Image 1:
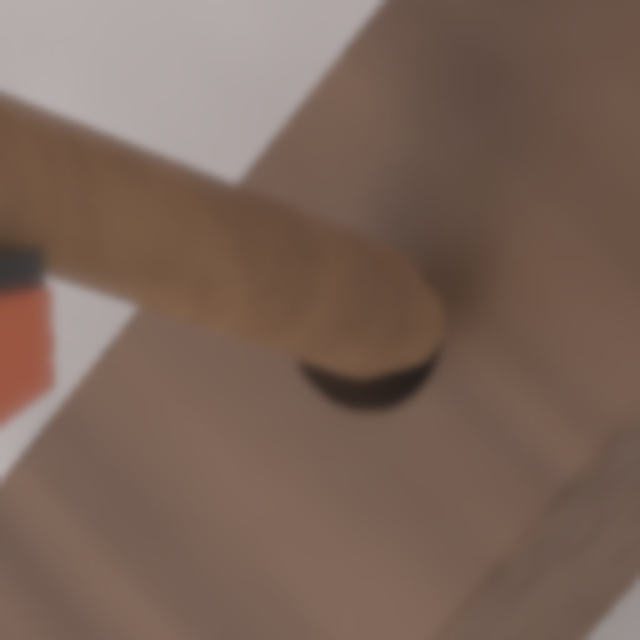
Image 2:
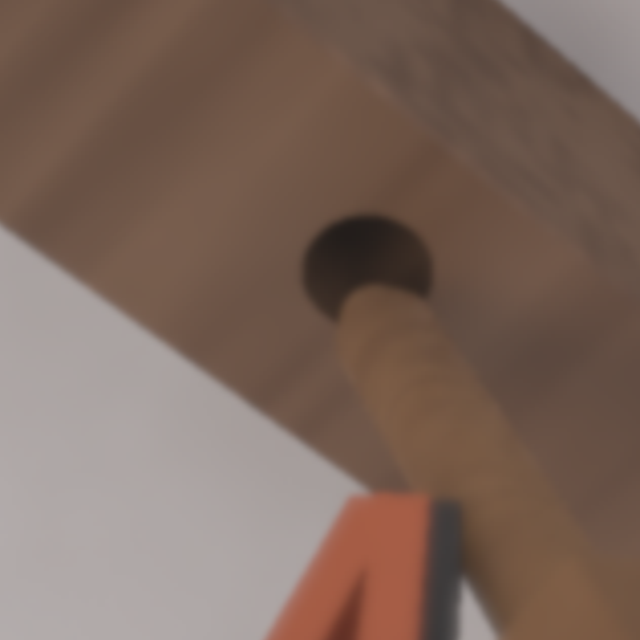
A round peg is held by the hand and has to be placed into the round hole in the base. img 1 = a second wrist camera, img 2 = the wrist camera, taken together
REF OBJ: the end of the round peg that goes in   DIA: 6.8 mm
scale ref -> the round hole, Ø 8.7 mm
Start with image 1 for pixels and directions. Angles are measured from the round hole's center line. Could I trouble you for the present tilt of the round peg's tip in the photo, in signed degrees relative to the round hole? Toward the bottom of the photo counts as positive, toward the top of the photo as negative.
+15°
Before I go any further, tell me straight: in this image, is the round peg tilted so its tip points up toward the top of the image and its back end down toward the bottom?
No
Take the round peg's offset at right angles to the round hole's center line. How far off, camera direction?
2.8 mm too close to the camera.
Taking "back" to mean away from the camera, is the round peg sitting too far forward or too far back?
too far forward
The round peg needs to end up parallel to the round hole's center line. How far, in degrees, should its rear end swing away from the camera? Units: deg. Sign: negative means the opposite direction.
-6
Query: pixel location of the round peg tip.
(408, 324)
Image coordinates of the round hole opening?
(364, 327)
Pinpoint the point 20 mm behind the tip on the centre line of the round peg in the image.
(179, 241)
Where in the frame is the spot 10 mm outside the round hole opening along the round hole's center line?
(278, 339)
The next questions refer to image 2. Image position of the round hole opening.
(367, 272)
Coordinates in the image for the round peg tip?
(372, 315)
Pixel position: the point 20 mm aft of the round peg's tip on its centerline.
(452, 443)
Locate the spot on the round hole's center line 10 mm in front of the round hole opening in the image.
(367, 354)
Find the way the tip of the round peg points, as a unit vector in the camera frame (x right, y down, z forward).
[-0.31, -0.44, 0.84]
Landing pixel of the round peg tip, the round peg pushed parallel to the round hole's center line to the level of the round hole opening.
(372, 310)
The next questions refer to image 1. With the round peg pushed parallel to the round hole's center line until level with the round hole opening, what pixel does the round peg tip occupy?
(414, 323)
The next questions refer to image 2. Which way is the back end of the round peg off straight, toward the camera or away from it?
Toward the camera, by 9°.
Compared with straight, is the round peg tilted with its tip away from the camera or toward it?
It's tilted with its tip away from the camera.
